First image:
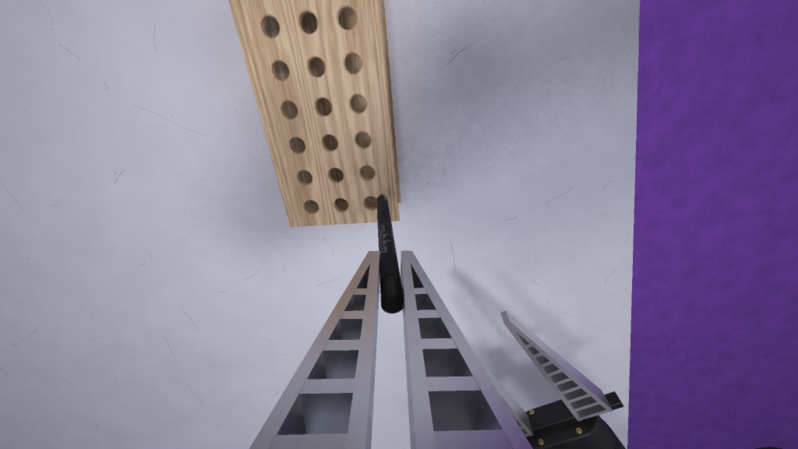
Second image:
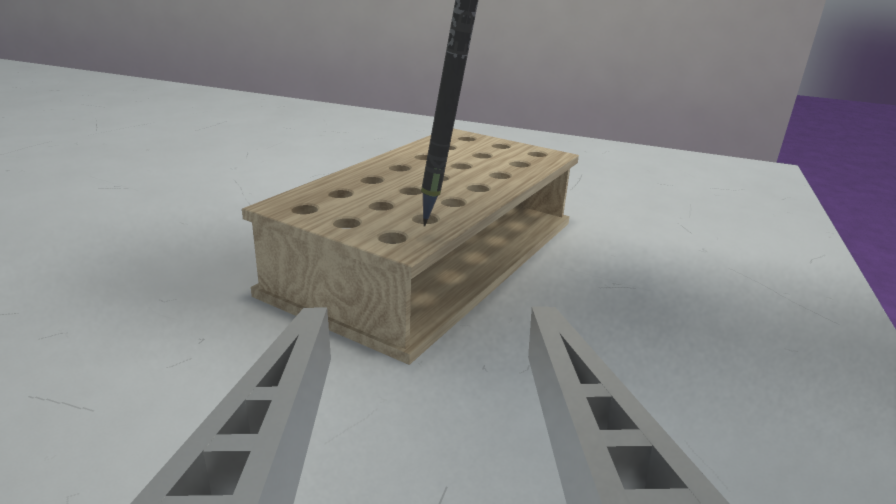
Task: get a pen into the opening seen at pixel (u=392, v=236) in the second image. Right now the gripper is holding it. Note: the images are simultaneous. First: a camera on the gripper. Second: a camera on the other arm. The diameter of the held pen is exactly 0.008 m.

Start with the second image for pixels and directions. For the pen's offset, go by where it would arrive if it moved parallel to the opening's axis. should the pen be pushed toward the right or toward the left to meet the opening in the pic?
toward the left

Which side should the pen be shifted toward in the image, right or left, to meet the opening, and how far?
Left, 13.1 mm

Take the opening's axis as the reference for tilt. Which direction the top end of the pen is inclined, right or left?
It is inclined to the right.

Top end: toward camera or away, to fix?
away

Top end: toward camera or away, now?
toward

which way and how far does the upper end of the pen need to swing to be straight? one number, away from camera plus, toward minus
+2°

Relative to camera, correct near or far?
Near
